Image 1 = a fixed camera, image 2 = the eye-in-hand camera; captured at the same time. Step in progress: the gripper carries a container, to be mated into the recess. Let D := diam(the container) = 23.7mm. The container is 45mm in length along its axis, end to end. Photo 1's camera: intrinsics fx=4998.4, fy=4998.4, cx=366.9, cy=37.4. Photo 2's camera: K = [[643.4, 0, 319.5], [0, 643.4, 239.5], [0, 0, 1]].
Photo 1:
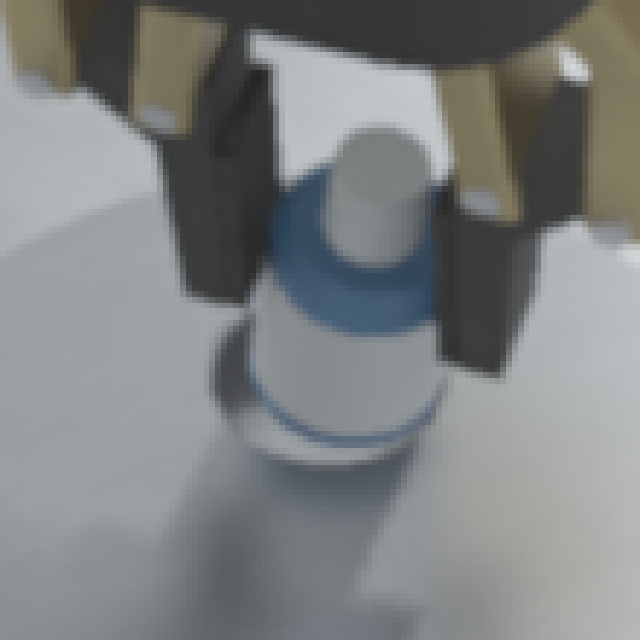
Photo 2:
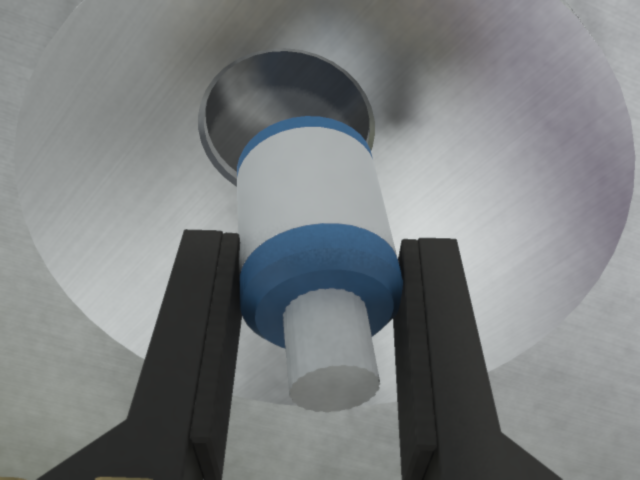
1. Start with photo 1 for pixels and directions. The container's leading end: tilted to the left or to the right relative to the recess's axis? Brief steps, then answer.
Leading end at [344, 377]
30 mm back along its center line: [370, 237]
If it were straight, that would be at [348, 208]
The difference has a component of 22.3 px to the right
At about 8.38 px/mm, that's 22.3 / 8.38 = 2.7 mm
Its back end leans asin(2.7 / 30) = 5° that way, so its leading end points to the left
So: left
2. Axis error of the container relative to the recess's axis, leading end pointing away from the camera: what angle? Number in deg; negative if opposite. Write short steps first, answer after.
Leading end at [344, 377]
30 mm back along its center line: [370, 237]
If it were straight, that would be at [348, 208]
The difference has a component of 25.7 px nearer to the camera
At about 6.02 px/mm, that's 25.7 / 6.02 = 4.3 mm
Its back end leans asin(4.3 / 30) = 8° that way, so its leading end points further from the camera
So: 8
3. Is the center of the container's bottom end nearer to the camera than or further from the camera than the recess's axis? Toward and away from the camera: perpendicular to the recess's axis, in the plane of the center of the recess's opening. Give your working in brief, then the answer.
Photo 1: leading end at [344, 377], recess at [328, 369]
Photo 2: leading end at [304, 164], recess at [286, 132]
Let g be the gap along the axis, d the offset away from photo 1's camera, and s the offset to the right in photo 1
s ≈ 1.9 mm
In photo 1 it looks -1.0 mm out along the axis: 0.67 g + 0.74 d = -1.0
In photo 2 it looks 5.2 mm out along the axis: 0.53 g - 0.77 d - 0.35 s = 5.2
Solving: g = 3.9 mm, d = -4.9 mm
So: nearer
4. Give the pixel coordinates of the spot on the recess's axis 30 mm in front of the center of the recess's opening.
[332, 201]
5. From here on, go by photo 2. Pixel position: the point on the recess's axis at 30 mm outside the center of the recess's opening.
[273, 244]
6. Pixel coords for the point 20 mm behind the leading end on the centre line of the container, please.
[315, 249]
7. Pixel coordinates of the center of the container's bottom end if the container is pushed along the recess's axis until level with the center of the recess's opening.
[305, 152]
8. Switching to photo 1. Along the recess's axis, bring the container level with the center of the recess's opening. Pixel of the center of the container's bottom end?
[343, 399]
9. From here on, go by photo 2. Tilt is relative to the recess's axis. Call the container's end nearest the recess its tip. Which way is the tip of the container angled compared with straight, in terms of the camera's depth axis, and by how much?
Toward the camera, 6°
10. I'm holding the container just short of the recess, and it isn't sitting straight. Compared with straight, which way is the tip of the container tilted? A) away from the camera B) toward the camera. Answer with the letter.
B
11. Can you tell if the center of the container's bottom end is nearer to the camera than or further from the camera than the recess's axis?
further
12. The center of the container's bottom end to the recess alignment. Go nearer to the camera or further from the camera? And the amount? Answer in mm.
3.8 mm nearer
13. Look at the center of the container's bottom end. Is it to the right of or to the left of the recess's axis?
right
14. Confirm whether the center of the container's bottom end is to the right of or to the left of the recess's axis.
right
